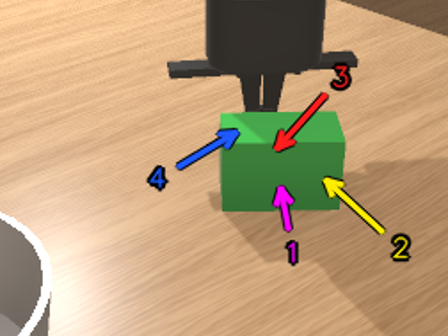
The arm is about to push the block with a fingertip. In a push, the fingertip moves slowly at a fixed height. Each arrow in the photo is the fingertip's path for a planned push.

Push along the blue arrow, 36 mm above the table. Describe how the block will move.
It slides, and turns clockwise by about 20° (seen from above).
